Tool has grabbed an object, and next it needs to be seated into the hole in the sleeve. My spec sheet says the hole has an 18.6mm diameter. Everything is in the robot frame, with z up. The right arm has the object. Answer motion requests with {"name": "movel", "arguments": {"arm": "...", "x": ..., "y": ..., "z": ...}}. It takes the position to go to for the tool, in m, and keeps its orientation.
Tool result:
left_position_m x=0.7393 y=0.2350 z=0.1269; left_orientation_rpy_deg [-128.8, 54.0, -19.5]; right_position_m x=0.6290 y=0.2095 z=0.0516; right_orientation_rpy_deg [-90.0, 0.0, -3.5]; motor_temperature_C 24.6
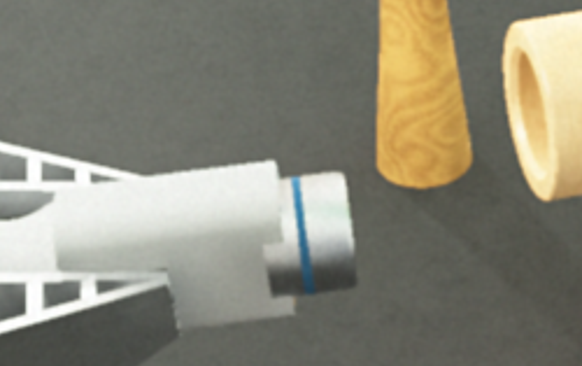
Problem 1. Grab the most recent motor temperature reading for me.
24.6 C
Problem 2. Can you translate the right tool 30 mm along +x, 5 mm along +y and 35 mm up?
{"name": "movel", "arguments": {"arm": "right", "x": 0.6590, "y": 0.2145, "z": 0.0866}}
